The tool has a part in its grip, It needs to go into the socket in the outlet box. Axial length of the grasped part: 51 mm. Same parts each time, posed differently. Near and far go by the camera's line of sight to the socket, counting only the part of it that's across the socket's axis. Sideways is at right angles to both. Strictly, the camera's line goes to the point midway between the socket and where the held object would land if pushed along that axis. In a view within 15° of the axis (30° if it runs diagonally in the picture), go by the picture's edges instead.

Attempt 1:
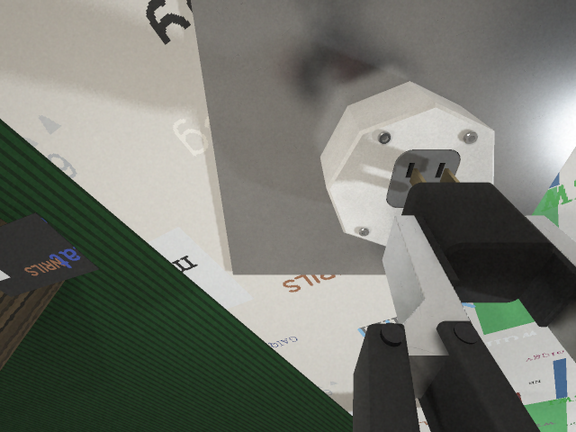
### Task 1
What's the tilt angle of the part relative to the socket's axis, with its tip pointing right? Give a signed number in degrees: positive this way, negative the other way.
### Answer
0
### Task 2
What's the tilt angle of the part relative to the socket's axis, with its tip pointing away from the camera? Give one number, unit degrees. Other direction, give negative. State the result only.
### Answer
0
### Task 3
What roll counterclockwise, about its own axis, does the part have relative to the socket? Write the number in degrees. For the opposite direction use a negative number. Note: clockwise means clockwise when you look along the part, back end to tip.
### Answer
0
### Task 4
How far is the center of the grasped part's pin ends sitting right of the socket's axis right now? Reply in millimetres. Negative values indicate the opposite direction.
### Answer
0.0
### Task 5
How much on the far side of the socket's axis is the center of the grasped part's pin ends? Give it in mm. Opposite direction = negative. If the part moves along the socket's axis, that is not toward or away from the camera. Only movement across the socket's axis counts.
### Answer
0.0
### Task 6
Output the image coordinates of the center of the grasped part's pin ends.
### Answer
(424, 185)
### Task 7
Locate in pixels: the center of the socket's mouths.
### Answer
(421, 180)
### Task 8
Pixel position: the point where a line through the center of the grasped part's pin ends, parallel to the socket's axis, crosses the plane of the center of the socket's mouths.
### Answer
(421, 180)

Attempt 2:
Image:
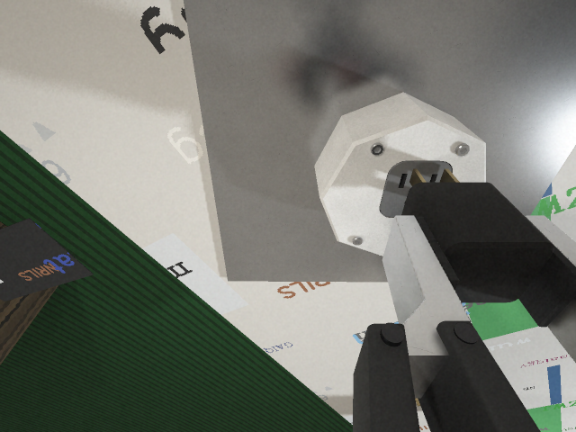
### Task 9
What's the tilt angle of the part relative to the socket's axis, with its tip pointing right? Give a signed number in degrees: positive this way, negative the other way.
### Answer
0
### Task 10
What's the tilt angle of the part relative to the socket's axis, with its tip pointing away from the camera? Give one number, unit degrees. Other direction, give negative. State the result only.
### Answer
0
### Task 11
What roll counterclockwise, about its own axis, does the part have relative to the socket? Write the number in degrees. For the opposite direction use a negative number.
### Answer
1
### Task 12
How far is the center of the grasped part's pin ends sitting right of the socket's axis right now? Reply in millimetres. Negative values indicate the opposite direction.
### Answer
4.6
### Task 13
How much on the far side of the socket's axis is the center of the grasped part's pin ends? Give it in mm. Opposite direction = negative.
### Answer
-1.1
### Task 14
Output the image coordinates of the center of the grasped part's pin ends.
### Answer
(424, 185)
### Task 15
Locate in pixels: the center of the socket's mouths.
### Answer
(414, 191)
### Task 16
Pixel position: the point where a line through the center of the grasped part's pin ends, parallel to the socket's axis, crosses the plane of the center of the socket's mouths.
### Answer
(423, 183)

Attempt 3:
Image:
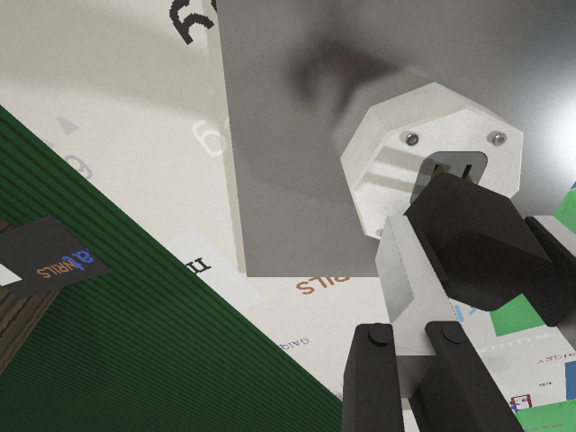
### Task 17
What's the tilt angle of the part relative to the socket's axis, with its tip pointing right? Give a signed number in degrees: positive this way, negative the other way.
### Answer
8
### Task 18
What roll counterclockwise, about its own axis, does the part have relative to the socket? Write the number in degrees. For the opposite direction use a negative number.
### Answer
-19
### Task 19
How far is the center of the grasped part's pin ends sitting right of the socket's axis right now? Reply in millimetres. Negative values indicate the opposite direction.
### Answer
-1.9
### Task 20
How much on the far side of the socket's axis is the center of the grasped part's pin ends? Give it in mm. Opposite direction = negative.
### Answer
-2.0
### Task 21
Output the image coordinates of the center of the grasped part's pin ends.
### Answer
(442, 185)
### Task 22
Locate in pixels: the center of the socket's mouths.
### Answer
(447, 182)
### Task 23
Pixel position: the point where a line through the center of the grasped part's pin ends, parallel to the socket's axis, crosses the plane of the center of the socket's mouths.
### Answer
(440, 182)

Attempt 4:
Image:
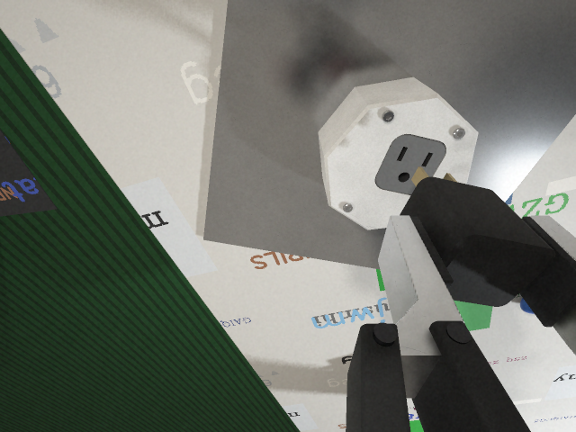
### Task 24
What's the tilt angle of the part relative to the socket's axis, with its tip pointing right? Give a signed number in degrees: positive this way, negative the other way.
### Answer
0
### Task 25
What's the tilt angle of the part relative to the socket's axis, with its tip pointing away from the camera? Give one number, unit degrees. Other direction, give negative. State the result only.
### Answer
0
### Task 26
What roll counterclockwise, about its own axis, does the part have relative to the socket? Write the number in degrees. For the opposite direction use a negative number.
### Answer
0
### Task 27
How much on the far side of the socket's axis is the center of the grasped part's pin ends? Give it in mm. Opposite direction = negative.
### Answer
-0.1
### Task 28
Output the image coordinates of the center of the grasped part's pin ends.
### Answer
(423, 186)
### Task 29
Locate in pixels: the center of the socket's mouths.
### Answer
(409, 166)
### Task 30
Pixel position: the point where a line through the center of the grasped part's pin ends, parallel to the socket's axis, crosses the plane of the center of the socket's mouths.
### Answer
(409, 166)

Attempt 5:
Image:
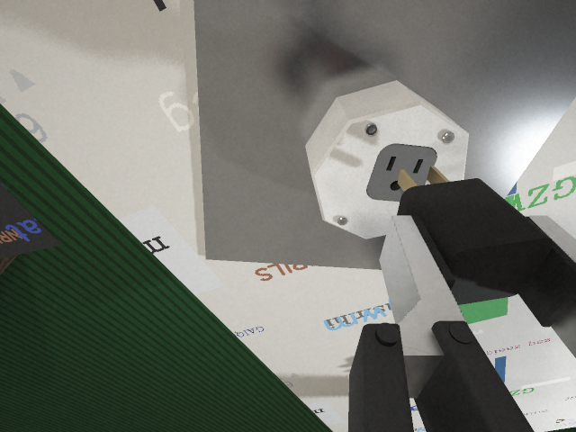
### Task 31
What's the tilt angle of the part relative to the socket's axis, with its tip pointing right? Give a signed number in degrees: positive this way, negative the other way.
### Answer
-4
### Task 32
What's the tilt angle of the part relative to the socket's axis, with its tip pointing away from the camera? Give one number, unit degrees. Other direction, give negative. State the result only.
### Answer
-4
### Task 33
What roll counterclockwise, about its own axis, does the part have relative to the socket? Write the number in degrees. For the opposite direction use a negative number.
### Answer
11
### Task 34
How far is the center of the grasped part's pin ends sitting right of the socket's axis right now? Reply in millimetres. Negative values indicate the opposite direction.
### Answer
1.9
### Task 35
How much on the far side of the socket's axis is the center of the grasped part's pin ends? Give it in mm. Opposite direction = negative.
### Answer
-1.8
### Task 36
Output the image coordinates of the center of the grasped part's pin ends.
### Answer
(412, 184)
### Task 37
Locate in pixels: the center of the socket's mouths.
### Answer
(400, 174)
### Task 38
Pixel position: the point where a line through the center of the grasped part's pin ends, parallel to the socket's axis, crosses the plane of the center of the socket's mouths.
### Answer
(402, 169)

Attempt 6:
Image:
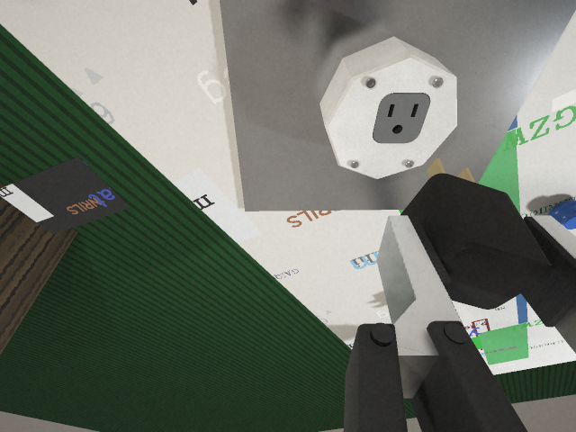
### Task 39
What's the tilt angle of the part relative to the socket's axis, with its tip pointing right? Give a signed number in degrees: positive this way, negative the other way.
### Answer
6
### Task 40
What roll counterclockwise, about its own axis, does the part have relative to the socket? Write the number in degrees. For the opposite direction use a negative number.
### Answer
-16
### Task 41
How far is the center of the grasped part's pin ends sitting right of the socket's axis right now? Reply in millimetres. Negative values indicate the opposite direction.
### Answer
1.0
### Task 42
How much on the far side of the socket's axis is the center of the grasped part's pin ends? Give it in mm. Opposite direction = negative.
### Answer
-1.4
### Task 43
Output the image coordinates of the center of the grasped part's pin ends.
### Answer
(439, 178)
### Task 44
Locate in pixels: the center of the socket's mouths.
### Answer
(400, 119)
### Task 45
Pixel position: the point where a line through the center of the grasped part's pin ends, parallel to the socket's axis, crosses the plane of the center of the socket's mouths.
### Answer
(400, 116)
